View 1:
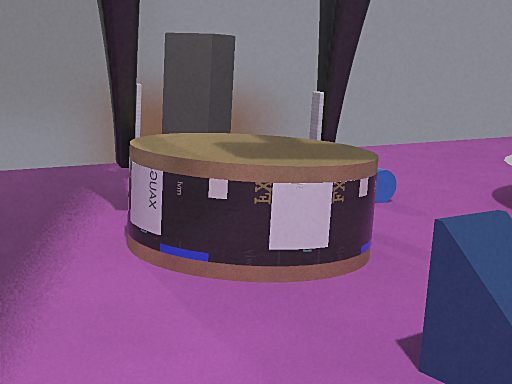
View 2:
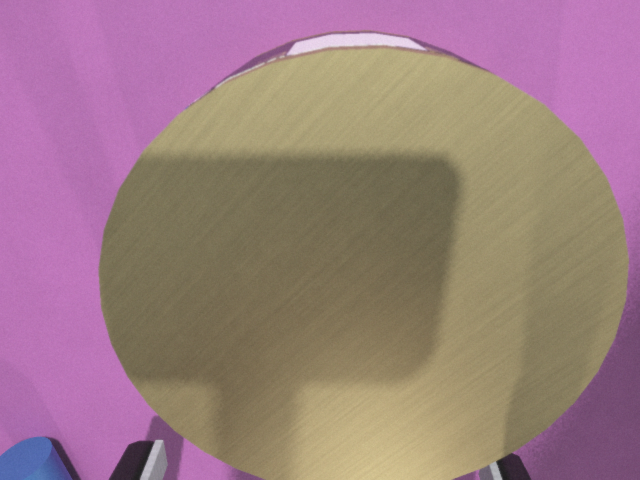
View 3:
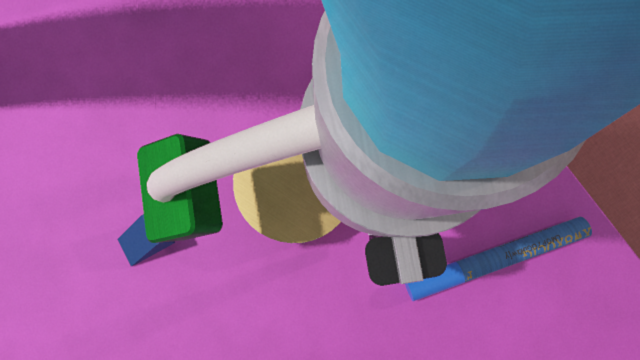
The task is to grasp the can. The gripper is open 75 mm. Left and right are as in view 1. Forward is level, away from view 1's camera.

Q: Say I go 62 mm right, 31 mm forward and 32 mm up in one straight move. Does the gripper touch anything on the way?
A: No.
